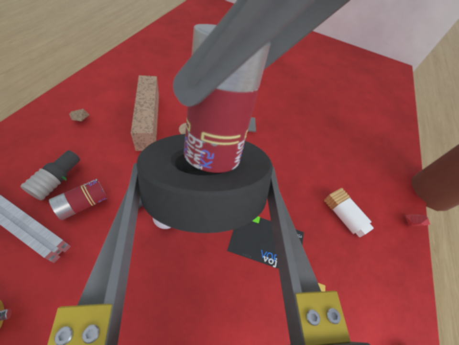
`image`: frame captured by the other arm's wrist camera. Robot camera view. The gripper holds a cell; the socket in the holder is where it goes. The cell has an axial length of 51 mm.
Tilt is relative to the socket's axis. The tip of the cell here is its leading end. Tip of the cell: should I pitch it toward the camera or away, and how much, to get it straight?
Toward, 9°
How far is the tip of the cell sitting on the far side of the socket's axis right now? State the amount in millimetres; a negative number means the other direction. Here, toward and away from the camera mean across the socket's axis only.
-3.3
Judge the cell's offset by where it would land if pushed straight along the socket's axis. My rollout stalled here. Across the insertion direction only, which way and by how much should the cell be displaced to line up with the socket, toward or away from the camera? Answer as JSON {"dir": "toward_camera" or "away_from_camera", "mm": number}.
{"dir": "away_from_camera", "mm": 3.3}
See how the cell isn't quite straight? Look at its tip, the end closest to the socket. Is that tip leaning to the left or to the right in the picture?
Left
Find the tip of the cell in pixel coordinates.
(212,155)
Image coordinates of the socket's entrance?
(202,159)
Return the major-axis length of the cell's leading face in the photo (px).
56
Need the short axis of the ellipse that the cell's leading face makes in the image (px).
32
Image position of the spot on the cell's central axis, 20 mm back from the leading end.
(219,115)
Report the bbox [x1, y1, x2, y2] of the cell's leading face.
[183, 140, 239, 173]
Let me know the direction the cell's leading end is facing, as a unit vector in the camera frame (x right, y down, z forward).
[-0.18, 0.77, 0.61]
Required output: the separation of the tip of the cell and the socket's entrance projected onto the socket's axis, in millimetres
4.1
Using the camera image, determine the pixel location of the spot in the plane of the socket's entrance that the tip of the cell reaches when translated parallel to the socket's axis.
(211,163)
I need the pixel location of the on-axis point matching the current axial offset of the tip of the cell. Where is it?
(203,151)
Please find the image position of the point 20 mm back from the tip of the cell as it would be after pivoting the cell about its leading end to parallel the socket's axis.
(214,112)
